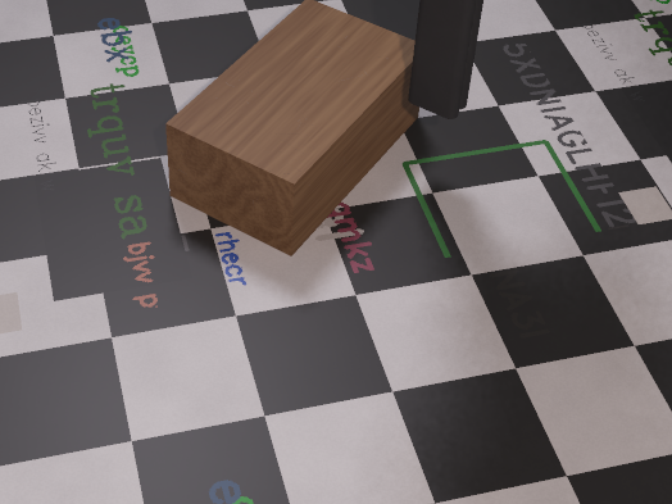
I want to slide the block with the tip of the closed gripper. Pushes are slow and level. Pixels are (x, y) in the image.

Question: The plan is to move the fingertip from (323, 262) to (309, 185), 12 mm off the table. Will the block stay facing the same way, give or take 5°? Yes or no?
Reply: No
